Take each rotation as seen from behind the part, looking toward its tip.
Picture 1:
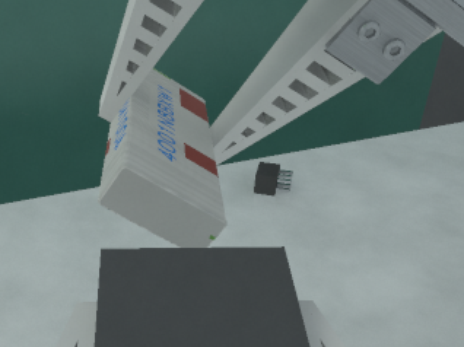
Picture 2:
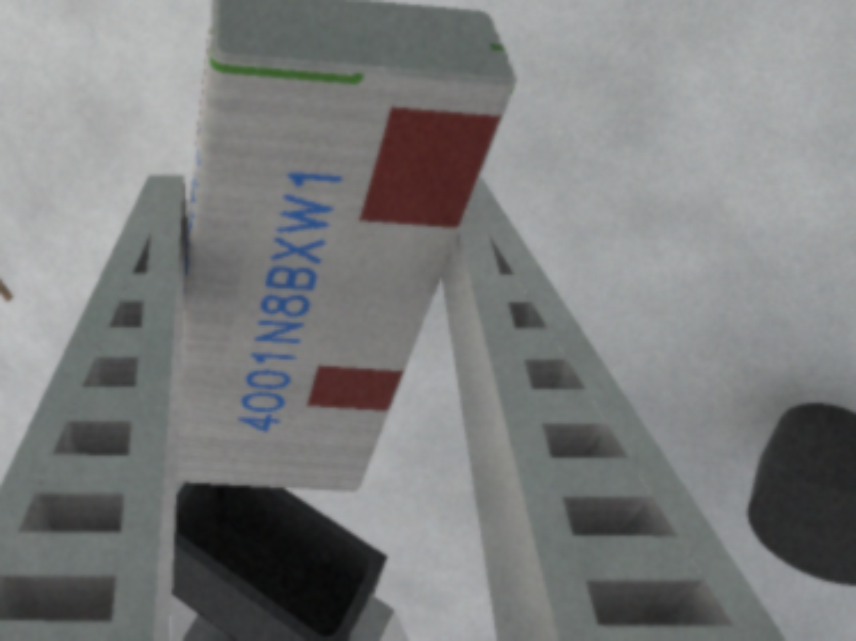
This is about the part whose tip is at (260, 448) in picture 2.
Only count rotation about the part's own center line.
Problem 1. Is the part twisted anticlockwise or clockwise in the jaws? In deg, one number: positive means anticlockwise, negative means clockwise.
0
